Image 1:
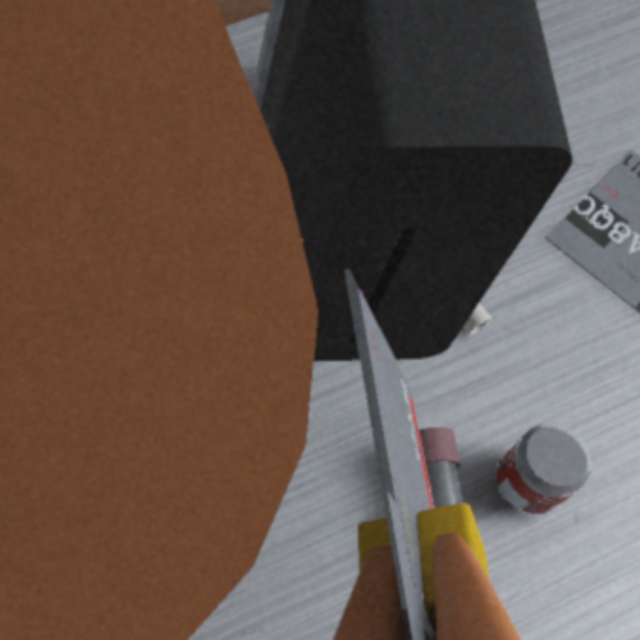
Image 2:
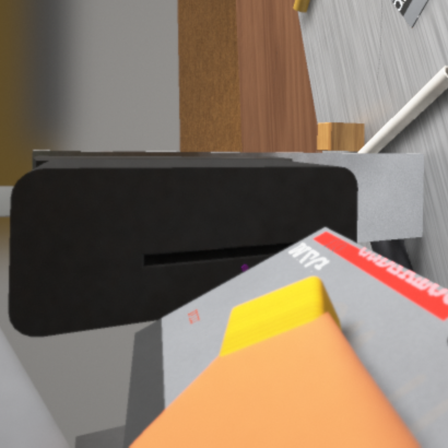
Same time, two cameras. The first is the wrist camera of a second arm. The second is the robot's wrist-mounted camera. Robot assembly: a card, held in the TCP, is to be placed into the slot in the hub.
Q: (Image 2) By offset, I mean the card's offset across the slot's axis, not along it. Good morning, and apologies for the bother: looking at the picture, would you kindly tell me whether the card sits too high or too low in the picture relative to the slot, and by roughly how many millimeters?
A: Too low, by 3.0 mm

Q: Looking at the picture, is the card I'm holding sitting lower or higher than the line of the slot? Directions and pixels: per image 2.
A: lower

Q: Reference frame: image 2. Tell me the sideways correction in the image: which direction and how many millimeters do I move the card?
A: Right, 6.7 mm

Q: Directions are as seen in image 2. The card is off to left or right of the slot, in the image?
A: Left

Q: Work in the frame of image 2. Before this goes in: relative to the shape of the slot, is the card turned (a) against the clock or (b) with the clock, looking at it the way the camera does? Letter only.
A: a

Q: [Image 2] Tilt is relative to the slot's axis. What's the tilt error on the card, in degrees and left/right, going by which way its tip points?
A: 7° right

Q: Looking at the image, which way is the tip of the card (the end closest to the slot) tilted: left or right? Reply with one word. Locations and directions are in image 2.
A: right

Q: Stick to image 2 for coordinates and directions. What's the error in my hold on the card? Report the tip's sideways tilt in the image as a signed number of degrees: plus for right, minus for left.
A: 7°
